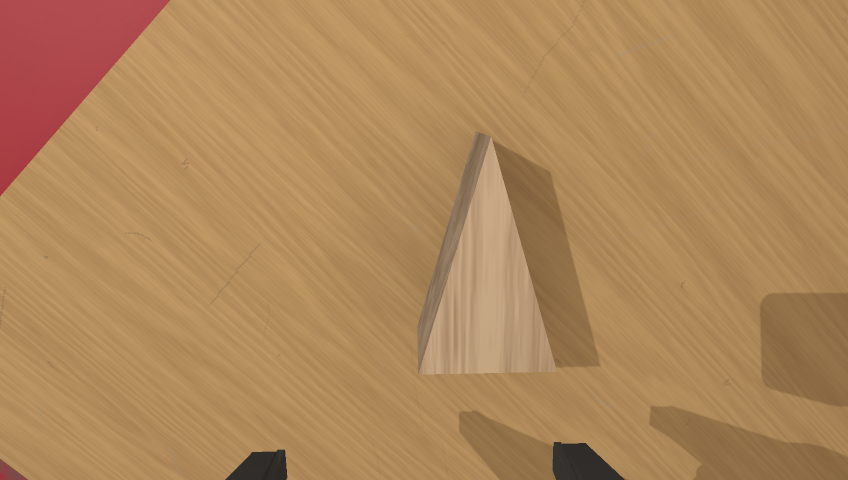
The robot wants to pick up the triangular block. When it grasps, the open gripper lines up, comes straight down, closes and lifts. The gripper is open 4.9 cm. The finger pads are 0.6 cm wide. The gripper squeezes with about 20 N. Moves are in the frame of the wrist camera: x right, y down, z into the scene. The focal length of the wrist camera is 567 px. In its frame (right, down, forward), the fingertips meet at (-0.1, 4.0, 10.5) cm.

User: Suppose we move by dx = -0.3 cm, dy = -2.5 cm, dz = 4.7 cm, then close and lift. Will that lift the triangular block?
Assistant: No
